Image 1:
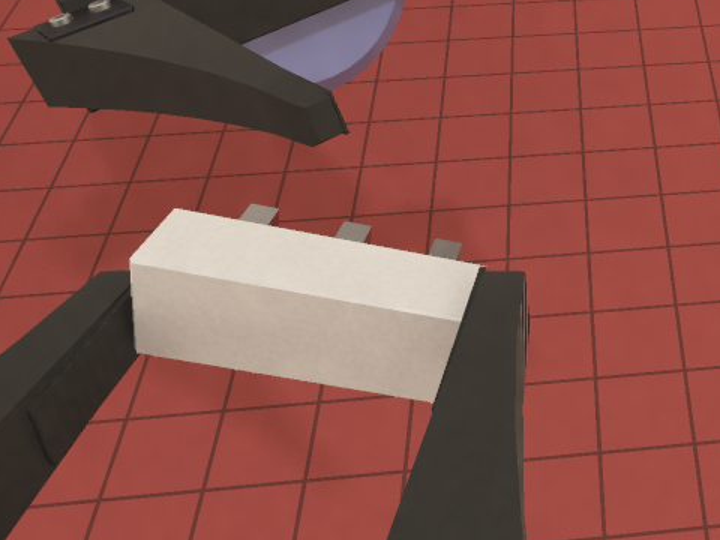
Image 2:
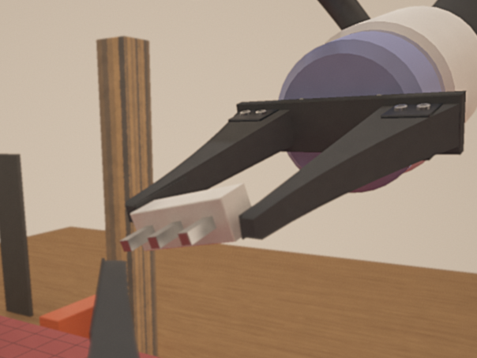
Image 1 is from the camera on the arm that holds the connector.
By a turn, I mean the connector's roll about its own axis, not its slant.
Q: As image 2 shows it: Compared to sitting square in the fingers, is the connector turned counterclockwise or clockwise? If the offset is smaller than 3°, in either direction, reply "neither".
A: counterclockwise

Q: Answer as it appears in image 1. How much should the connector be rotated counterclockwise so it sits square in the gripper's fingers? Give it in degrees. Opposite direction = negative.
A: 12.6

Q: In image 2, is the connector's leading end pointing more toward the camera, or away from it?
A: toward
